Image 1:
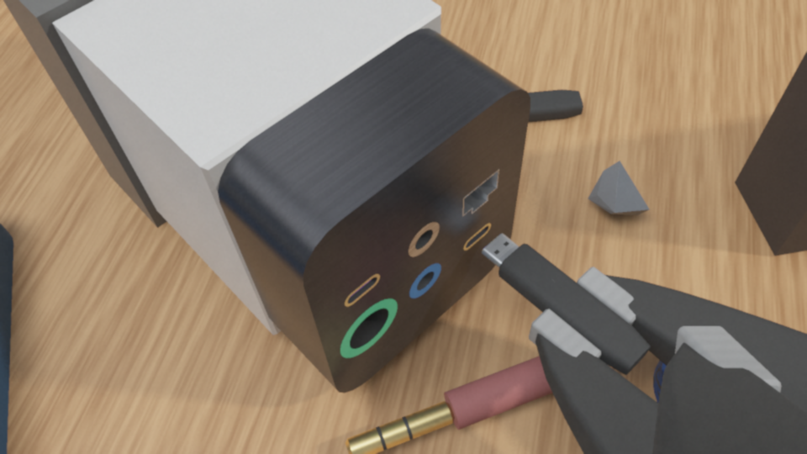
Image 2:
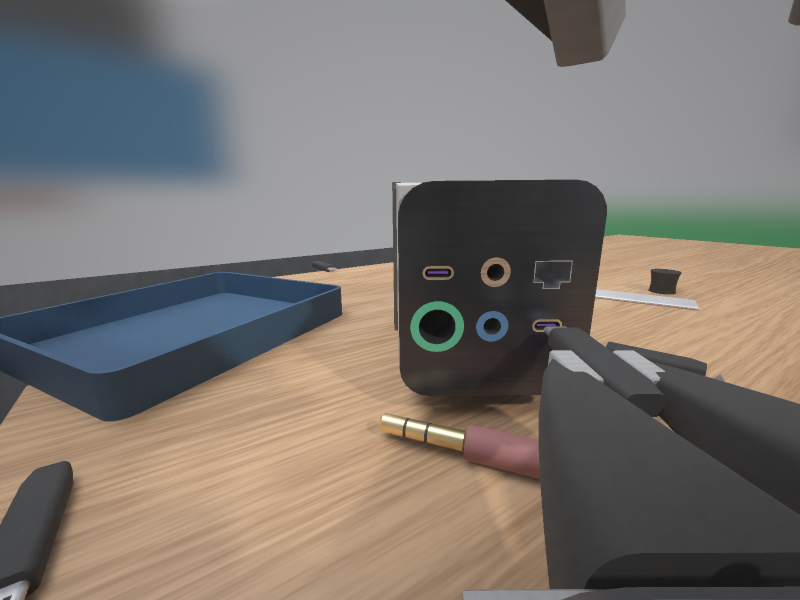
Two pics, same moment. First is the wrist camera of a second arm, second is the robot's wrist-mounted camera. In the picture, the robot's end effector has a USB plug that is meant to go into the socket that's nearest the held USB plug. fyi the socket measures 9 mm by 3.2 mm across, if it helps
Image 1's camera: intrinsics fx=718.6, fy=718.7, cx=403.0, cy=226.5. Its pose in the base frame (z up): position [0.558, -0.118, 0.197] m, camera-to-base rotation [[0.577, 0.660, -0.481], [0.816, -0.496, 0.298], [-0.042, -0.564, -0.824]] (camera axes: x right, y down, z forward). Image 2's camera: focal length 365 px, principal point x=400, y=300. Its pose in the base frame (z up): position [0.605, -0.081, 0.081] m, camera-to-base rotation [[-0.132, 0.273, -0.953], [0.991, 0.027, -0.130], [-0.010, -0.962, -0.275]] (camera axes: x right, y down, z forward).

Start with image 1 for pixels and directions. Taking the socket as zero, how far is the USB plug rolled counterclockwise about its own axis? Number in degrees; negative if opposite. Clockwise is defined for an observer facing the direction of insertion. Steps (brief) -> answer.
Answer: Across its tip, its midline runs from x=481, y=252 to x=502, y=234
Matched to the socket, that would run from x=481, y=252 to x=502, y=233
So it's rolled about 1° clockwise
Final answer: -1
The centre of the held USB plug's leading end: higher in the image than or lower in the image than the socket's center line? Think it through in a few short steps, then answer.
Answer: Tip at x=491, y=243, socket at x=477, y=236
Gap along the axis ≈ 4.1 mm
Pushed straight in, it lands at x=480, y=233
Its miss has a component of 4.2 px up in the image
Scale that way ≈ 3.76 px/mm
Offset = 4.2 / 3.76 = 1.1 mm
Final answer: higher
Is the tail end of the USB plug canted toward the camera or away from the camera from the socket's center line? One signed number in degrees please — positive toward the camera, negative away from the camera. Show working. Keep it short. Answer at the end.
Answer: Tip at x=491, y=243
30 mm back along its center line: x=581, y=315
If it were straight, that would be at x=581, y=315
The difference has a component of 0.0 px toward the camera
At about 0.78 px/mm, that's 0.0 / 0.78 = 0.0 mm
Its tail end leans asin(0.0 / 30) = 0° that way
Final answer: 0
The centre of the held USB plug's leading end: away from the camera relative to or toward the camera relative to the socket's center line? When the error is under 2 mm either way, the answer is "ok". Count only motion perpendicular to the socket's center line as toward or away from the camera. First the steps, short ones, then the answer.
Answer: Image 1: tip at x=491, y=243, socket at x=477, y=236
Image 2: tip at x=555, y=329, socket at x=547, y=325
Let g be the gap along the axis, d the offset away from image 1's camera, and s the offset downward in image 1
s ≈ -1.1 mm
In image 1 it looks 4.0 mm out along the axis: 0.93 g + 0.36 d = 4.0
In image 2 it looks 2.8 mm out along the axis: 0.49 g + 0.81 d - 0.33 s = 2.8
Solving: g = 4.1 mm, d = 0.5 mm
Final answer: ok
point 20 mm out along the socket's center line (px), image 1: x=534, y=283
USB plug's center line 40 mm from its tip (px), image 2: x=626, y=389
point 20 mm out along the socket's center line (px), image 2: x=573, y=348
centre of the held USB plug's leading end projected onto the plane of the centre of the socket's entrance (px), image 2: x=550, y=325
